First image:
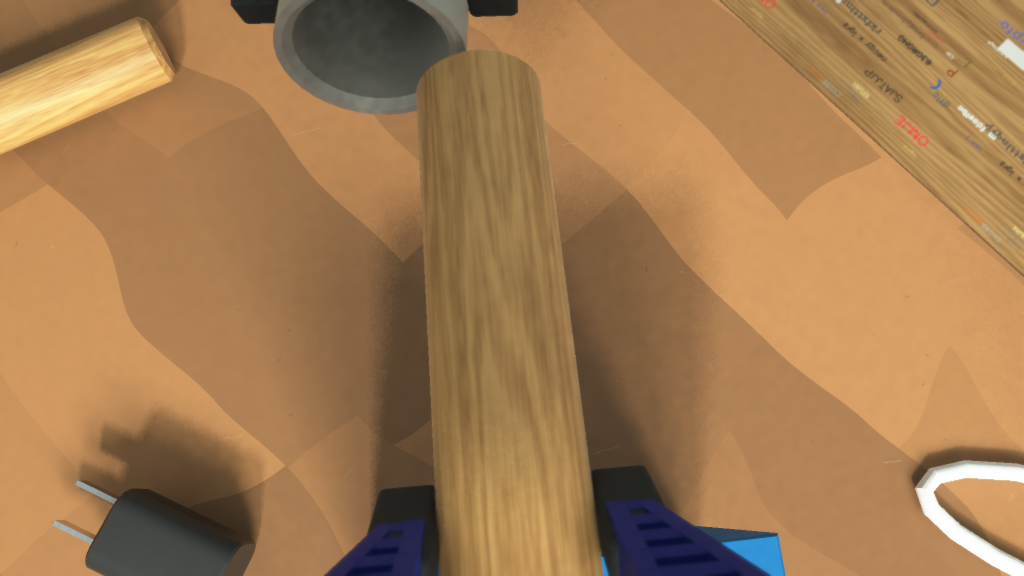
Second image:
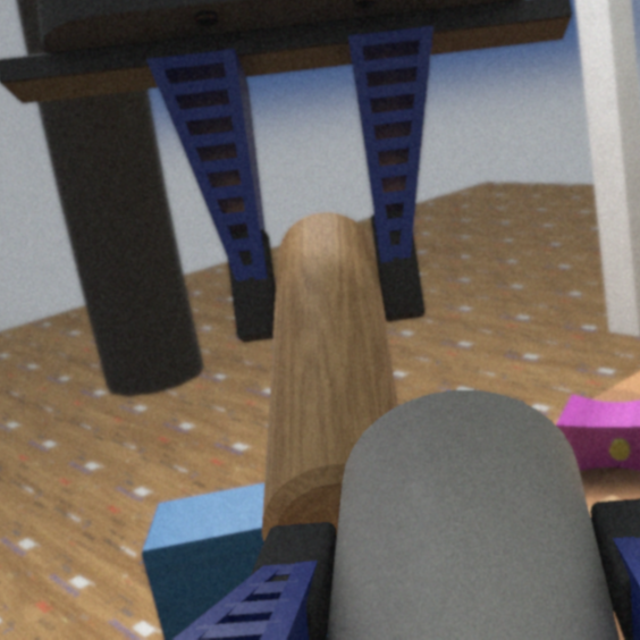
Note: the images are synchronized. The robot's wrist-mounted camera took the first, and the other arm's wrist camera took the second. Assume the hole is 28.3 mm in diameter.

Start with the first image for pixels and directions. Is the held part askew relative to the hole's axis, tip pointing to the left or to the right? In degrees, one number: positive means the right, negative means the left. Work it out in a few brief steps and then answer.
Tip at [477, 85]
50 mm back along its center line: [499, 329]
If it were straight, that would be at [469, 330]
The difference has a component of 29.6 px to the right
At about 6.17 px/mm, that's 29.6 / 6.17 = 4.8 mm
Its back end leans asin(4.8 / 50) = 6° that way, so its tip points to the left
=> -6
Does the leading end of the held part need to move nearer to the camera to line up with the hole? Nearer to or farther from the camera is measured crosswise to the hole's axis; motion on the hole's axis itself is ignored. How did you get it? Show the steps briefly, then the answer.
The first image: tip at [477, 85], hole at [371, 55]
The second image: tip at [340, 534], hole at [461, 489]
Let g be the gap along the axis, d the offset away from the first image's camera, and s the offset to the right in the first image
s ≈ 19.8 mm
In the first image it looks 2.4 mm out along the axis: 0.76 g + 0.65 d - 0.05 s = 2.4
In the second image it looks -5.4 mm out along the axis: 0.63 g - 0.77 d - 0.15 s = -5.4
Solving: g = 1.0 mm, d = 4.0 mm
=> Yes
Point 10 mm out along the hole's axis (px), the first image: [366, 99]
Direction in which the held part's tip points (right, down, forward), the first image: [-0.09, -0.89, 0.44]
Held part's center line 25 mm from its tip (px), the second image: [335, 439]
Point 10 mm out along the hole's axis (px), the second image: [458, 448]
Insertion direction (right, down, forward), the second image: [0.05, 0.48, -0.88]
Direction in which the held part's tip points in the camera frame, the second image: [0.15, 0.46, -0.88]
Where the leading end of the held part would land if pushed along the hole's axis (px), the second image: [339, 539]
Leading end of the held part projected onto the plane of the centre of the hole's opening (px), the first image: [477, 80]
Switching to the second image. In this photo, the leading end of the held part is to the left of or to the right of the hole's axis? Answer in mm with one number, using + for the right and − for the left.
-17.8
